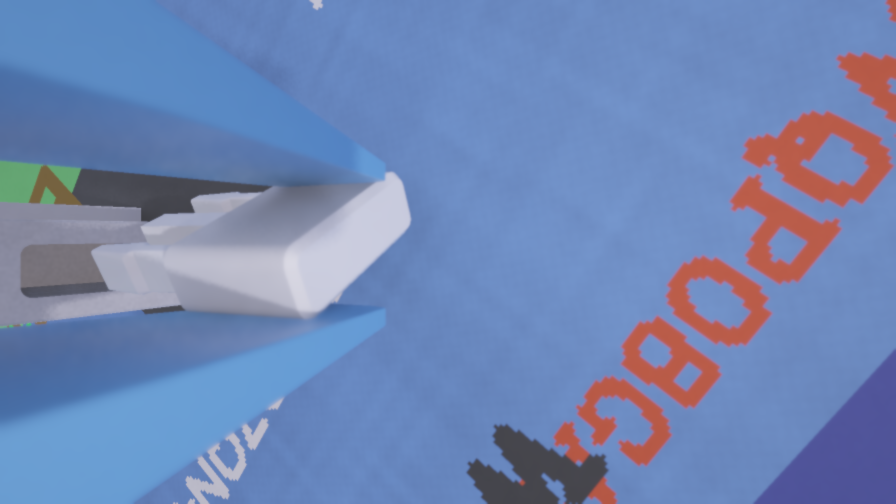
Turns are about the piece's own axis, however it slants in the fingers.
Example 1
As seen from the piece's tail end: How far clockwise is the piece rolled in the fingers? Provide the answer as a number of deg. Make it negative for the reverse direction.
-26

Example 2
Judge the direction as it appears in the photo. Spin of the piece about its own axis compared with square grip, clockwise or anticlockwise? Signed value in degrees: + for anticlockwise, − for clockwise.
26

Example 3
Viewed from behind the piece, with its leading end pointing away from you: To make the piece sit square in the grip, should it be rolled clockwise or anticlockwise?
clockwise

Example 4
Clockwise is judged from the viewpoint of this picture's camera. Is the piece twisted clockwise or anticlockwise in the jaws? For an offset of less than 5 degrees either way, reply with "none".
anticlockwise
